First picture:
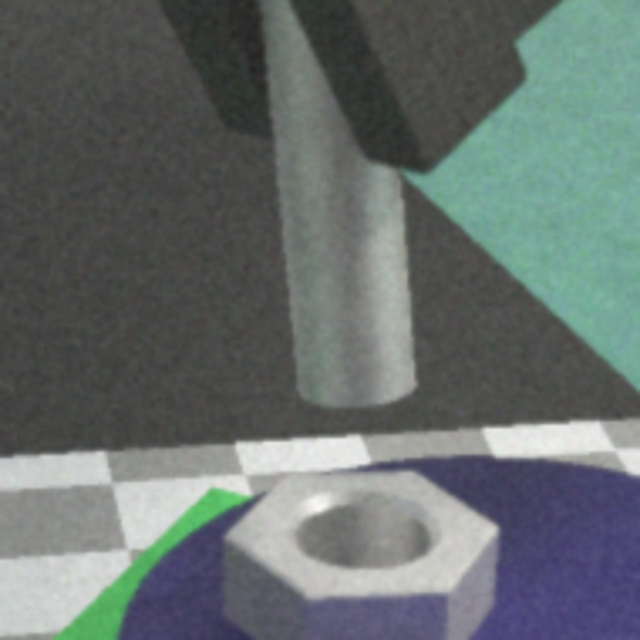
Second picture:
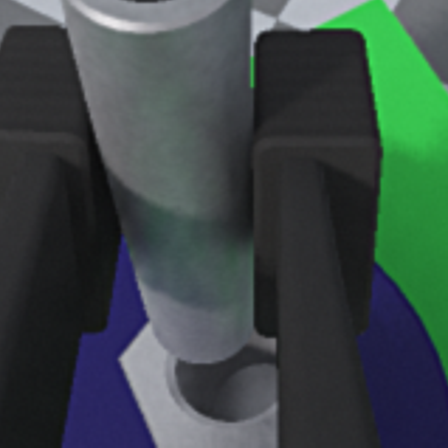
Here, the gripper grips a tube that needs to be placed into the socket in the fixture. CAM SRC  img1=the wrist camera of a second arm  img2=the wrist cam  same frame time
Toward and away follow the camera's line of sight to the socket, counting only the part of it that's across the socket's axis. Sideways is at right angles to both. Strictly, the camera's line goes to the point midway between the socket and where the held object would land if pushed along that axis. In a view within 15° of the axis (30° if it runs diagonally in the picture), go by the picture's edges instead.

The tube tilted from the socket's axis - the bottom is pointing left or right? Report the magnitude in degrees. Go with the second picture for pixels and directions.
left, 8°
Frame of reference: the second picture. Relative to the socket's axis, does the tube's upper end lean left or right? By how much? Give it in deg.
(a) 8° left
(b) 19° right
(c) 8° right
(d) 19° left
c
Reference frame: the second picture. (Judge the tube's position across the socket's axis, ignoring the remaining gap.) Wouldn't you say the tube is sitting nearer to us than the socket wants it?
No
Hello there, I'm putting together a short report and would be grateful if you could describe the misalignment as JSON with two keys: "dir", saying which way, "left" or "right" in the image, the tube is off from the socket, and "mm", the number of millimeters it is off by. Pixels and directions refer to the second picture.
{"dir": "right", "mm": 0.8}
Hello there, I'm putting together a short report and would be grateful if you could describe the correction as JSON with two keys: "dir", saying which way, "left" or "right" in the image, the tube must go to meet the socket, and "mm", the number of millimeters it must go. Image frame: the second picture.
{"dir": "left", "mm": 0.8}
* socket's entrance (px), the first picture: (363, 529)
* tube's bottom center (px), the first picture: (357, 386)
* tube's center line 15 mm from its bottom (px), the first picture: (344, 241)
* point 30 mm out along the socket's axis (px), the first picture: (371, 262)
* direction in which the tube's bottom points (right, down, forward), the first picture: [0.02, 0.90, 0.44]
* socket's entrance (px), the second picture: (230, 365)
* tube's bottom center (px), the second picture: (202, 314)
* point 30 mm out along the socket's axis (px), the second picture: (174, 287)
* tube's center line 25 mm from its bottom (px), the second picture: (189, 228)
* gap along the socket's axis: 16.9 mm
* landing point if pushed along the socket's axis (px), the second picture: (231, 355)
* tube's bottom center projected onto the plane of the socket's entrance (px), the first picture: (353, 533)
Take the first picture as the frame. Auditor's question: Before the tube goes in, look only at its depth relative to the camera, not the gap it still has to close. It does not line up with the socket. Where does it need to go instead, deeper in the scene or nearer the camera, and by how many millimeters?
Deeper in the scene, 0.9 mm
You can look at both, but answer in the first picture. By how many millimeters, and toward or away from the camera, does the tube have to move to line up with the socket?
0.9 mm away from the camera.
